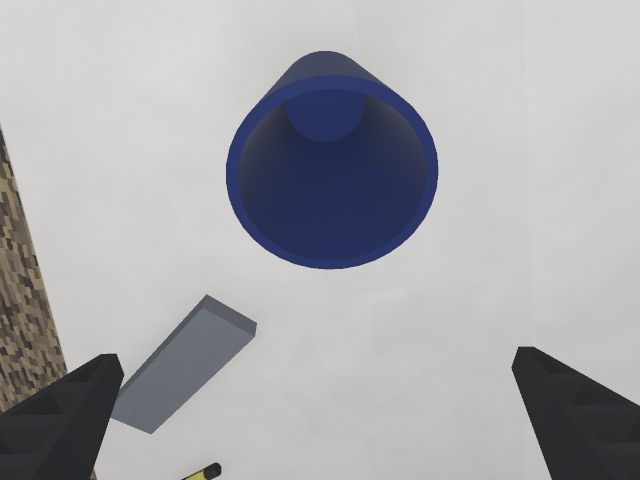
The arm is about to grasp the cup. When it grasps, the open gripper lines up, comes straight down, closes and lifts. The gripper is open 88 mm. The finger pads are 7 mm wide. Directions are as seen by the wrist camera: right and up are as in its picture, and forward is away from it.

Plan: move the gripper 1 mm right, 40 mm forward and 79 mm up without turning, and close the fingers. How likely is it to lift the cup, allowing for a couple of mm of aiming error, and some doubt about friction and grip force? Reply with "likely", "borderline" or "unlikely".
borderline

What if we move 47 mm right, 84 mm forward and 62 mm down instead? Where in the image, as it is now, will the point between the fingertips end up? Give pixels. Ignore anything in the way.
(433, 454)

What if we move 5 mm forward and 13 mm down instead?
(318, 411)

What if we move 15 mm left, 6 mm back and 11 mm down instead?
(245, 422)

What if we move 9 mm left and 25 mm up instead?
(279, 249)

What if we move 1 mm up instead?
(318, 356)

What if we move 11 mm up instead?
(318, 311)

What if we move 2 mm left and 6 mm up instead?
(307, 331)
